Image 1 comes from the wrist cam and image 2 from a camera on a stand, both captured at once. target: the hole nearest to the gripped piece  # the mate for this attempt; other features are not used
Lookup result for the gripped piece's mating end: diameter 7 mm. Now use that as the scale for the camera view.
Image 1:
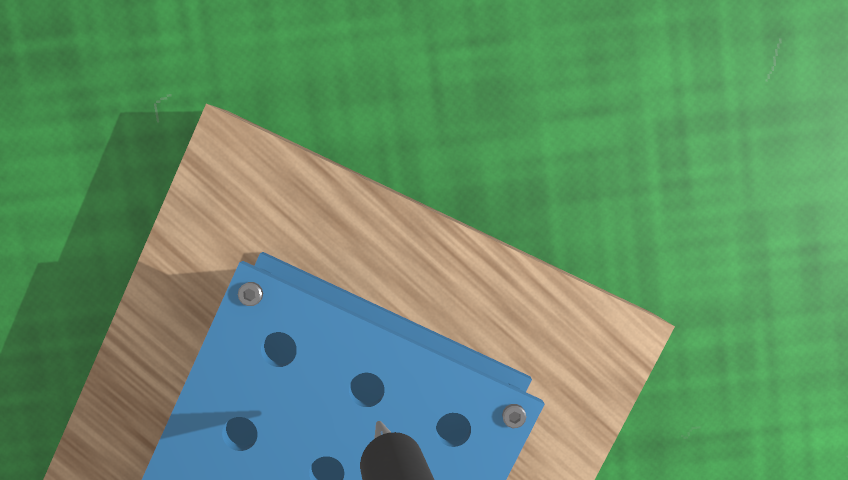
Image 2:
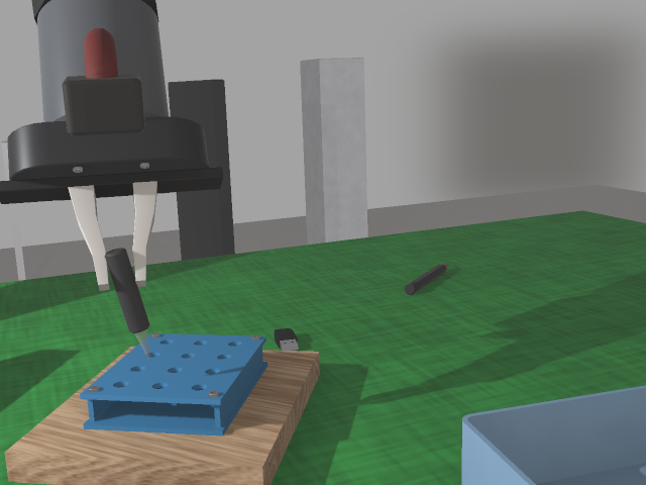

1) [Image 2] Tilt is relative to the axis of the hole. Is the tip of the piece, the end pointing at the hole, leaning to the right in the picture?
Yes
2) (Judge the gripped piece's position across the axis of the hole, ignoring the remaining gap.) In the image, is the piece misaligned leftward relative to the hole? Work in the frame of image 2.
Yes
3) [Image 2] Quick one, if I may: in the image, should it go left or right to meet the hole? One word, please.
right
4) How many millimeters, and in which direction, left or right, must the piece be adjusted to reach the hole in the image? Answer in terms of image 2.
4 mm, right
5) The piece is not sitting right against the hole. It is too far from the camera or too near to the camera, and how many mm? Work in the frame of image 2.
Too far from the camera, by 2 mm.
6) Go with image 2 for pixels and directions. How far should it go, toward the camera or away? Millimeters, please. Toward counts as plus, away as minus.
+2 mm
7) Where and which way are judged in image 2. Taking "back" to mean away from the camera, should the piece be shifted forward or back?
forward
